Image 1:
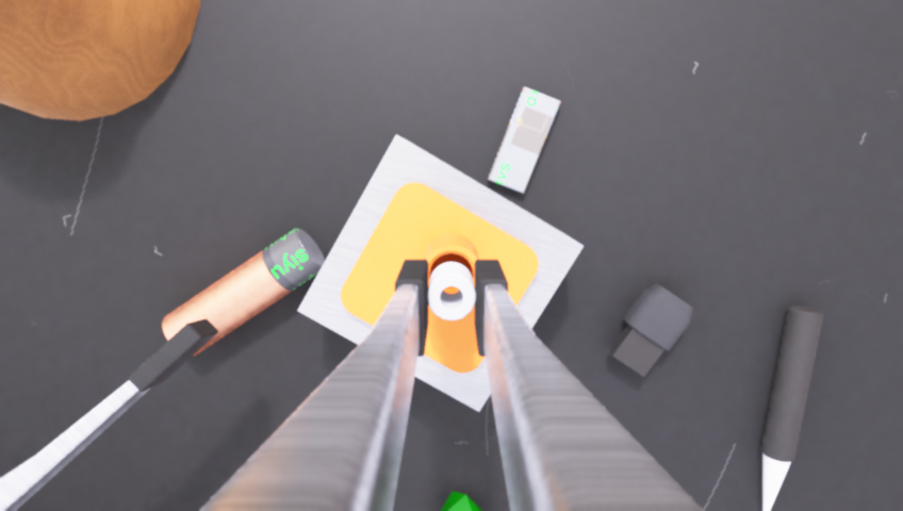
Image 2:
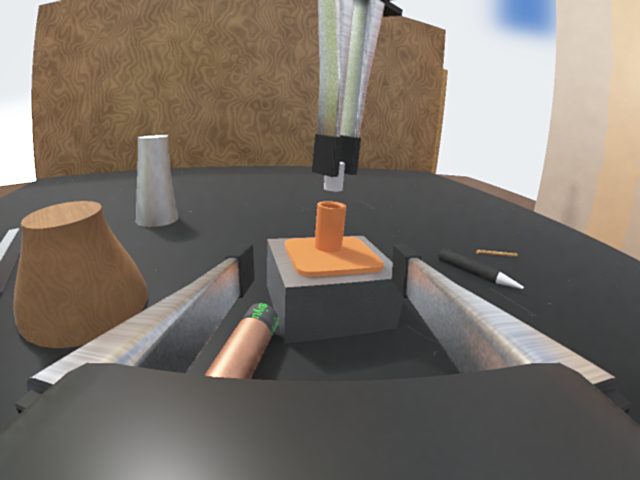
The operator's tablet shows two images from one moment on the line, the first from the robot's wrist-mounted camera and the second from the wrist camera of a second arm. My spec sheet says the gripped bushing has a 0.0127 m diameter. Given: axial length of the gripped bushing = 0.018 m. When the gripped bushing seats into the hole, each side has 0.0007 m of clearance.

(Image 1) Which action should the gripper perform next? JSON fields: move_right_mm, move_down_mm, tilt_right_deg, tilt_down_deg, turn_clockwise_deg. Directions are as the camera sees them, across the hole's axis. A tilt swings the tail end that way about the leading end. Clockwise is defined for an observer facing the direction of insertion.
{"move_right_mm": 0.0, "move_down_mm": 0.1, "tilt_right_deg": 0, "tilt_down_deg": 0, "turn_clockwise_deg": 0}

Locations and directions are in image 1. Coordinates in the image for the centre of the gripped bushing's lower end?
(451, 283)

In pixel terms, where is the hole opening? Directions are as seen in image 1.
(451, 276)

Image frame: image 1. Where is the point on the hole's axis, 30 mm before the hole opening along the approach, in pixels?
(451, 298)

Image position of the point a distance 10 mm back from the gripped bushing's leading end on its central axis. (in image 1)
(451, 290)

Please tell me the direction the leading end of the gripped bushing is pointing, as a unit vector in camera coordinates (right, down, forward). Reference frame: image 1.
[0.00, -0.16, 0.99]

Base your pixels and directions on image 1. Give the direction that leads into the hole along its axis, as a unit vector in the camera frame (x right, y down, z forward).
[0.00, -0.16, 0.99]

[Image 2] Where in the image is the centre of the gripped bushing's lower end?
(333, 189)

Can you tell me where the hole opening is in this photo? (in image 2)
(331, 205)

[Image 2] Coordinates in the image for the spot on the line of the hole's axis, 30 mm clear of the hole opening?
(335, 161)

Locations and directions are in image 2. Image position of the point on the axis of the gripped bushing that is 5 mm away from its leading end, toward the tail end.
(333, 182)

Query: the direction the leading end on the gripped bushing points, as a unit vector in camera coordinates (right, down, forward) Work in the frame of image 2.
[-0.07, 0.93, 0.36]

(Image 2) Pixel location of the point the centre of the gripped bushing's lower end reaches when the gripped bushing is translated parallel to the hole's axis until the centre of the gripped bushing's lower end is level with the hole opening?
(331, 205)

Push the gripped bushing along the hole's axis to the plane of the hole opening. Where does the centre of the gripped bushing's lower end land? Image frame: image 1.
(451, 275)
